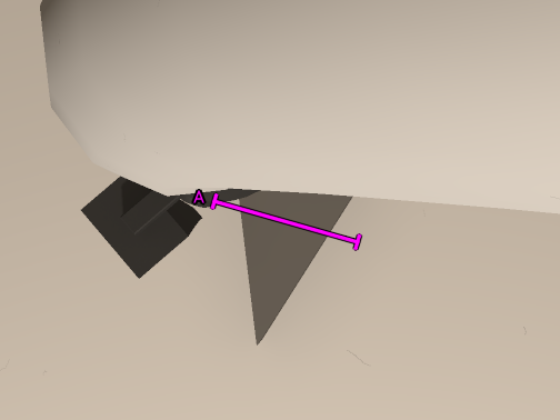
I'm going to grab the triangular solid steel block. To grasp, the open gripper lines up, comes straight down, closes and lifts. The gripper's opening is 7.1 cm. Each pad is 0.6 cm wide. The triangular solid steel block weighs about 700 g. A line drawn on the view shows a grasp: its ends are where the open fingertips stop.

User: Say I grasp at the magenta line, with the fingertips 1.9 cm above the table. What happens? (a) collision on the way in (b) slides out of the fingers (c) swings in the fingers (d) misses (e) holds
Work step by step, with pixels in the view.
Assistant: Open fingertips: (214, 201) and (357, 242)
Way in: clear.
The fingers overlap it by 1.3 cm from their tips.
Width at the pads: 4.5 cm
Once gripped, the pads press on it about 20° from head-on.
Weight: about 700 g
Center of mass: (287, 222), 0.1 cm horizontally from the middle of where it's gripped
The pads can hold that.
Answer: e
